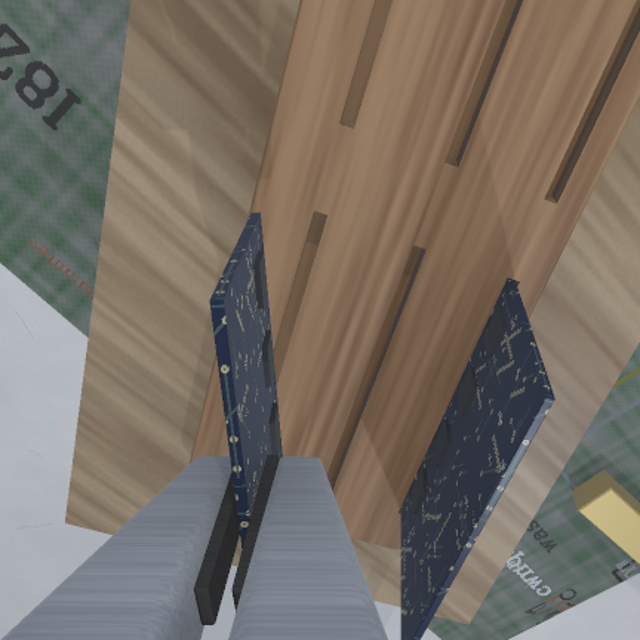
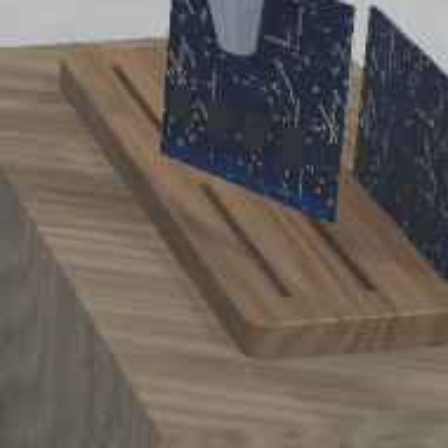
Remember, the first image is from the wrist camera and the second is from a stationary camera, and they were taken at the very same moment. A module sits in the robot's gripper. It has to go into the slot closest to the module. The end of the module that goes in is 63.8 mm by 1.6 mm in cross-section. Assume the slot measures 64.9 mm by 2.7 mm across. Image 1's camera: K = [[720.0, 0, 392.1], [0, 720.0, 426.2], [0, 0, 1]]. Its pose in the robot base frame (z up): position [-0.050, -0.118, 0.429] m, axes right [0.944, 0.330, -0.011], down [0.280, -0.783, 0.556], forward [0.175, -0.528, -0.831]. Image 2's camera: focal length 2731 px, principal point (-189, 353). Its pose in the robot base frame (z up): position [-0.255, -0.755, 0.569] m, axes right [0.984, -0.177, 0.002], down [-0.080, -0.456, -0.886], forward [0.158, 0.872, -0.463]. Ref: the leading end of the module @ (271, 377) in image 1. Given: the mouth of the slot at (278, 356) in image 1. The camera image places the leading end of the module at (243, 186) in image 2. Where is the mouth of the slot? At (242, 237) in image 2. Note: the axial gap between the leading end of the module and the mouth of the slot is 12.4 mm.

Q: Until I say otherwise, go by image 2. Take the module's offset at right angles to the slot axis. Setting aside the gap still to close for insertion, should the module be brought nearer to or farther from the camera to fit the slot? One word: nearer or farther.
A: nearer

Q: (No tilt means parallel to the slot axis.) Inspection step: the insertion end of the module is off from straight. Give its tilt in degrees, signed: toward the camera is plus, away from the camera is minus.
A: 7.7°

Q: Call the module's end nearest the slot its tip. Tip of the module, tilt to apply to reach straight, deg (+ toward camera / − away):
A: -7.7°

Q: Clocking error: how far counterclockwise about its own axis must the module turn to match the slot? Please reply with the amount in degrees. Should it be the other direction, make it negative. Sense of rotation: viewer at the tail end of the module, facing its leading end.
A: -19.5
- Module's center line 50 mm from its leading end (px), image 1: (244, 527)
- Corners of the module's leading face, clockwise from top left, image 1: (252, 218), (261, 218), (287, 507), (280, 507)
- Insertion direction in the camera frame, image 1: [0.01, -0.56, 0.83]
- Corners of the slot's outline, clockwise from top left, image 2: (196, 183), (207, 182), (293, 297), (281, 297)
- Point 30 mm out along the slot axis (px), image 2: (252, 120)
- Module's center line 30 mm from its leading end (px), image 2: (254, 62)
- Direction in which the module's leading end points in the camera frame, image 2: [-0.03, 0.94, 0.34]
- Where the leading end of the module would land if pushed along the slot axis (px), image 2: (239, 234)
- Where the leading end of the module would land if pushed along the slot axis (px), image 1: (280, 348)

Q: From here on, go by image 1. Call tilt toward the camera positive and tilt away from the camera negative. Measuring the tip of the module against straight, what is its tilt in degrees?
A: -7.2°

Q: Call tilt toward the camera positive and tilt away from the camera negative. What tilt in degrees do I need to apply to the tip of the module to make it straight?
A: +7.2°
